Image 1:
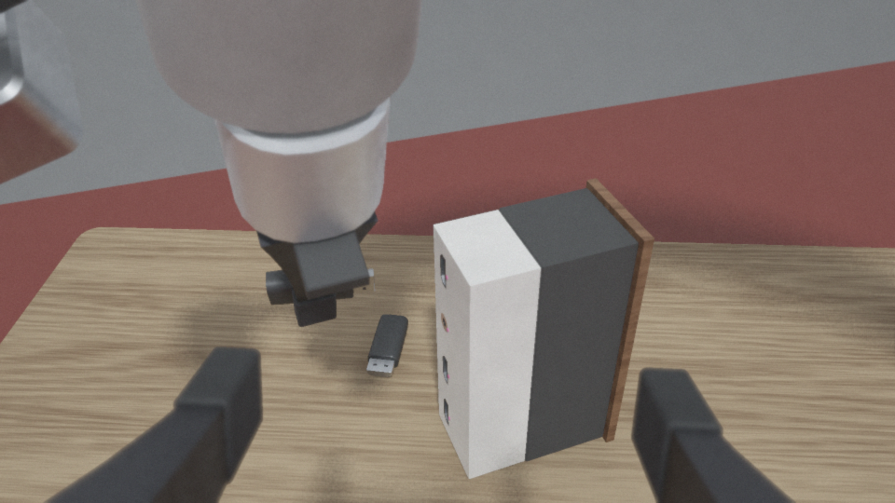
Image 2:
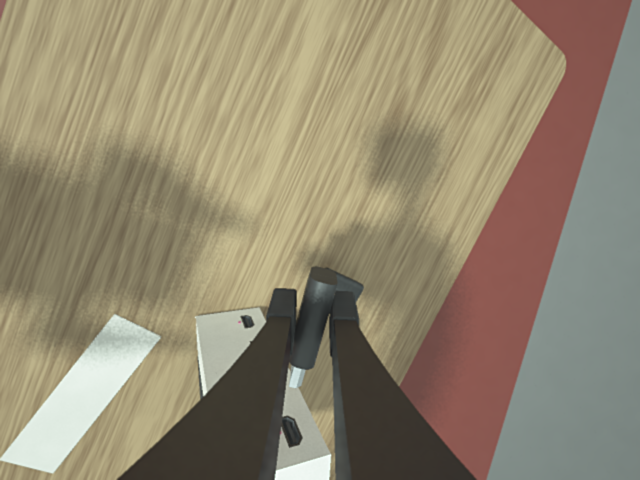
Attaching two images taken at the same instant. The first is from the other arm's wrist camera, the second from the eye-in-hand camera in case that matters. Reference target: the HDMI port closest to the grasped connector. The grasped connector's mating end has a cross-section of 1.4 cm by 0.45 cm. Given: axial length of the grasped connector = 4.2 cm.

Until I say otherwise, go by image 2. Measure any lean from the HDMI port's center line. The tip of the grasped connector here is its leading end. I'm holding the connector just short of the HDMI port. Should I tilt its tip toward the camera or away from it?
Away from the camera.
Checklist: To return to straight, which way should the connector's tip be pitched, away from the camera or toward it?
The tip should be pitched 3.5° away from the camera.
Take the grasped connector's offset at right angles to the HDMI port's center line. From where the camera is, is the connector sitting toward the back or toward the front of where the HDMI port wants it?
front
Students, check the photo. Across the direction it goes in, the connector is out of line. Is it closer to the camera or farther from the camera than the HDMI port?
Closer
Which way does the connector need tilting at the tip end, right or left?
Right
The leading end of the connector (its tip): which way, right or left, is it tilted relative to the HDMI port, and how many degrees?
Left, 12.0°
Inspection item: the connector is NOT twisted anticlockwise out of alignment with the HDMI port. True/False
True
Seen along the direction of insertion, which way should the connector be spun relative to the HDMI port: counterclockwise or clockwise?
It should be spun counterclockwise.
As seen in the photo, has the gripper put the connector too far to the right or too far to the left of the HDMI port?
It has put it too far to the right.
